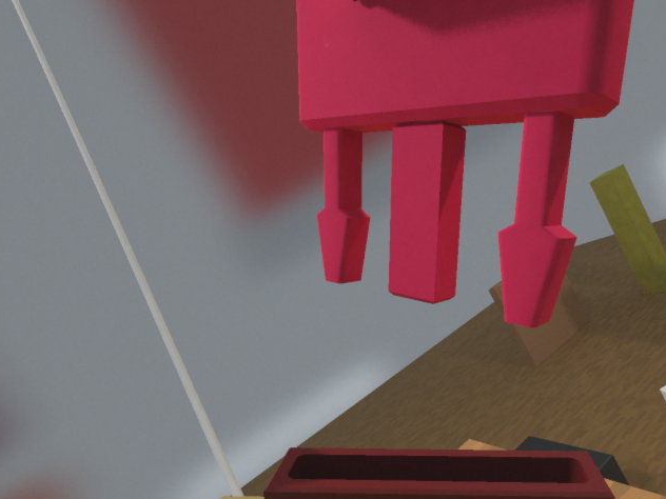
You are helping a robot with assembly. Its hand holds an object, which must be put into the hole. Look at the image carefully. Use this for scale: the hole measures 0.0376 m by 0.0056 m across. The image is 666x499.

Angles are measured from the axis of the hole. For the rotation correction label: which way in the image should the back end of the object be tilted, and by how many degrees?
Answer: Left, 3°

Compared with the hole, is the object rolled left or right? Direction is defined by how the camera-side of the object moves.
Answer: Left

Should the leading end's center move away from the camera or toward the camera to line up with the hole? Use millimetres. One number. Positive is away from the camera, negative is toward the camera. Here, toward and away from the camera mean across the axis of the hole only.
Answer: -4.8

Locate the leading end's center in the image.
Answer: (421,297)

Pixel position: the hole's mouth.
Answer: (436,467)

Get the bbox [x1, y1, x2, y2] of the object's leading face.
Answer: [323, 276, 551, 328]

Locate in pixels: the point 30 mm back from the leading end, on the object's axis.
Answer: (433,31)

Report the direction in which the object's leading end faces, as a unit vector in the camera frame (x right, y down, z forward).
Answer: [-0.04, 0.96, 0.26]

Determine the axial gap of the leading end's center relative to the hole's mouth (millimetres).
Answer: 21.5 mm

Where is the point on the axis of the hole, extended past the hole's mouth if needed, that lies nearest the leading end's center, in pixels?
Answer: (436,306)

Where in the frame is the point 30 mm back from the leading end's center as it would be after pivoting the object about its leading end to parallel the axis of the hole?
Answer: (419,32)

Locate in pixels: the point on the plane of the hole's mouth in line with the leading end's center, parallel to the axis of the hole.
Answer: (422,448)
